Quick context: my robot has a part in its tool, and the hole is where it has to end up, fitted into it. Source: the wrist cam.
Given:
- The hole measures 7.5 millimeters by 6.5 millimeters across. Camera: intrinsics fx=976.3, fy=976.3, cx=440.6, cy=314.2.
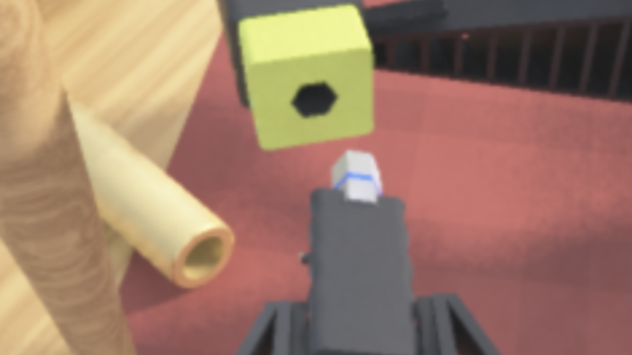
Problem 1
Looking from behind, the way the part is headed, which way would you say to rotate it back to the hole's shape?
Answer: Counterclockwise.
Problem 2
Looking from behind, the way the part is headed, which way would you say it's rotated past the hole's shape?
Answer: Clockwise.
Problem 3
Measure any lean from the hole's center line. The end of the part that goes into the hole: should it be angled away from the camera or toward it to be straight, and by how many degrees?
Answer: Toward the camera, 15°
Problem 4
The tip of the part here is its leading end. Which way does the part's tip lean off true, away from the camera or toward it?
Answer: Away
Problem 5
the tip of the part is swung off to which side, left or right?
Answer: right
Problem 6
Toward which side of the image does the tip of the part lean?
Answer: Right
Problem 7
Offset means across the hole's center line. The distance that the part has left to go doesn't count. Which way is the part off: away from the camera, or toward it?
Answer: toward
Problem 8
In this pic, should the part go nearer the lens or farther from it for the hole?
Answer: Farther
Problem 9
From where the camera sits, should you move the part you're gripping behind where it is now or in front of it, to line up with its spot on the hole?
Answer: Behind
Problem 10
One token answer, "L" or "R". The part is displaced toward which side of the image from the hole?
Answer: R
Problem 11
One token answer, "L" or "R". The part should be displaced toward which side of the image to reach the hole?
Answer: L
